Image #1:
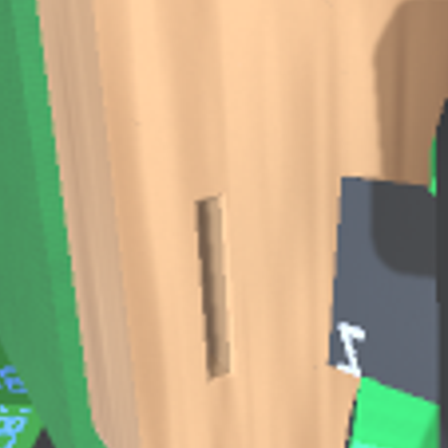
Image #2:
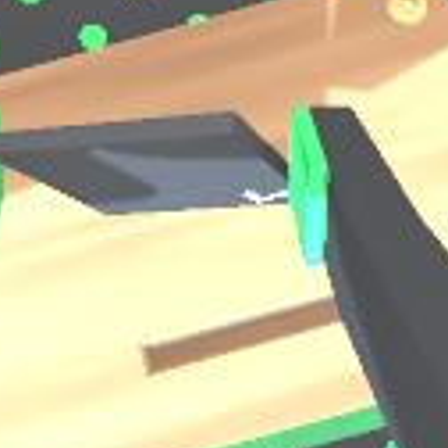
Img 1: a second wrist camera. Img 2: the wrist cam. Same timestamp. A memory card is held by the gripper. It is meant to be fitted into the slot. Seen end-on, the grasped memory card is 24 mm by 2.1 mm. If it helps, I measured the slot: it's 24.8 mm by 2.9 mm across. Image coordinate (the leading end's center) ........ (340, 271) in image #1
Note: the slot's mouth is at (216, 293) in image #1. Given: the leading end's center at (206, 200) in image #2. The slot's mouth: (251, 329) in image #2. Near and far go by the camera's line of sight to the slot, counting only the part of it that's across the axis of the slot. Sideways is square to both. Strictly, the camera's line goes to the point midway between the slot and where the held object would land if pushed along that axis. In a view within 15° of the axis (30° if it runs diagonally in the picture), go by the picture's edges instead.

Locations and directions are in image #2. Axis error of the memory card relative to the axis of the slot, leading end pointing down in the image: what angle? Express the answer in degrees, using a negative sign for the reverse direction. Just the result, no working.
0
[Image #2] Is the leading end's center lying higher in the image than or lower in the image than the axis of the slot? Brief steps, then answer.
Leading end at (206, 200), slot at (251, 329)
Gap along the axis ≈ 4.7 mm
Pushed straight in, it lands at (206, 208)
Its miss has a component of 121.3 px up in the image
Scale that way ≈ 8.7 px/mm
Offset = 121.3 / 8.7 = 13.9 mm
Answer: Higher
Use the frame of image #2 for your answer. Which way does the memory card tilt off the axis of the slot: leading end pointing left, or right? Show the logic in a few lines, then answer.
Leading end at (206, 200)
30 mm back along its center line: (112, 138)
If it were straight, that would be at (200, 134)
The difference has a component of 88.3 px left
At about 10.99 px/mm, that's 88.3 / 10.99 = 8.0 mm
Its rear end leans asin(8.0 / 30) = 15° that way, so its leading end points right
Answer: Right
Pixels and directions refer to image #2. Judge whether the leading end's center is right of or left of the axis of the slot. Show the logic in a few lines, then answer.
Leading end at (206, 200), slot at (251, 329)
Gap along the axis ≈ 4.7 mm
Pushed straight in, it lands at (206, 208)
Its miss has a component of 42.9 px left
Scale that way ≈ 8.72 px/mm
Offset = 42.9 / 8.72 = 4.9 mm
Answer: Left
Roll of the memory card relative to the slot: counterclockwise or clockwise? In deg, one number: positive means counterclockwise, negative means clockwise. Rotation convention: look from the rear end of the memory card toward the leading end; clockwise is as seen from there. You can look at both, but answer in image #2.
-15
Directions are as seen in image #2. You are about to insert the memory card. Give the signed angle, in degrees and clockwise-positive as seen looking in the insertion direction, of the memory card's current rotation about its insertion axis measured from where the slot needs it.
+15°
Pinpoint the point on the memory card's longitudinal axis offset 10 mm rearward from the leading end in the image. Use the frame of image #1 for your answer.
(387, 282)
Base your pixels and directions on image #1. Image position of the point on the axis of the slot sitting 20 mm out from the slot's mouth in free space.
(296, 367)
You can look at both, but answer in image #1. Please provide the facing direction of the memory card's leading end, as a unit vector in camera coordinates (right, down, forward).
[-0.62, -0.15, 0.77]
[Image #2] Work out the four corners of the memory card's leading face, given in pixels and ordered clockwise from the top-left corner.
(106, 198), (310, 183), (311, 202), (106, 215)
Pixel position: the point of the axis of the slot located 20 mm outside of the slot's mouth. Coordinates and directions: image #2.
(254, 308)
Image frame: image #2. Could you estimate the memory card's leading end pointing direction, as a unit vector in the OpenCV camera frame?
[0.33, 0.21, 0.92]
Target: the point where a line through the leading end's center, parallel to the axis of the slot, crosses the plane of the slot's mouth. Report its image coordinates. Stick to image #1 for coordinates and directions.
(321, 256)
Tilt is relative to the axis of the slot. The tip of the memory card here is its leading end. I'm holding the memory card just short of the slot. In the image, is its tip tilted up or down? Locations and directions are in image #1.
Down
